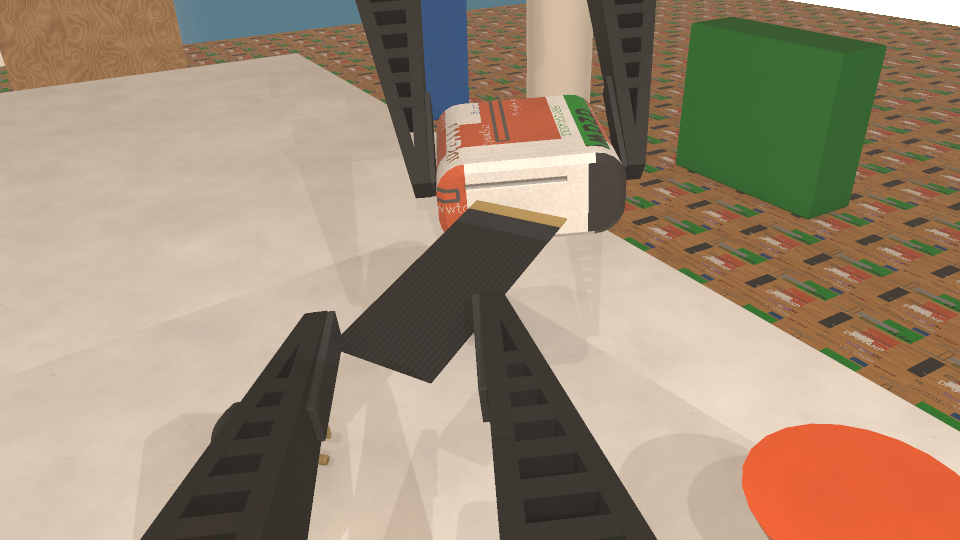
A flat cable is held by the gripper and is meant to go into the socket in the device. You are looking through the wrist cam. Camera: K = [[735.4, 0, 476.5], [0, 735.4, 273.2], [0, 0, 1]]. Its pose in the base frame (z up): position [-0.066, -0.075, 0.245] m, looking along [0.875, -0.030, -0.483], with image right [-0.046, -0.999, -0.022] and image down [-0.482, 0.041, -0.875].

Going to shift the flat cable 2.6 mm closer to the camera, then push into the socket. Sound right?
Not yet. Swing the flat cable's tail end 35° right, pivoting on its tip. Roll it 2° clockwise, as seen from its tail end. Then make that move, and guide it straight in.
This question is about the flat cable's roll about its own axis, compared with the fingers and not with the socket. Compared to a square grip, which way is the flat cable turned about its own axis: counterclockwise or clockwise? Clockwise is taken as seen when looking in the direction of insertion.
Counterclockwise
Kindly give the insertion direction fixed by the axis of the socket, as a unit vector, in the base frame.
[1.00, 0.00, 0.05]
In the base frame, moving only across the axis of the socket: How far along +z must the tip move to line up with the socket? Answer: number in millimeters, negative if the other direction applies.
2.6
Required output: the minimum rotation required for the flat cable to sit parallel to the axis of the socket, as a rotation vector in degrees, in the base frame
[-2, 8, 34]
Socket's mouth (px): (516, 183)
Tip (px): (520, 209)
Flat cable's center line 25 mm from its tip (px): (467, 267)
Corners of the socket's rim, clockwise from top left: (464, 185), (567, 176), (567, 181), (465, 190)
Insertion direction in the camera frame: [-0.05, -0.53, 0.85]
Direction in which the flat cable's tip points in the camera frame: [0.51, -0.57, 0.64]
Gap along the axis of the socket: 9.4 mm
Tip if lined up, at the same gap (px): (519, 200)
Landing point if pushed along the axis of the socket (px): (516, 192)
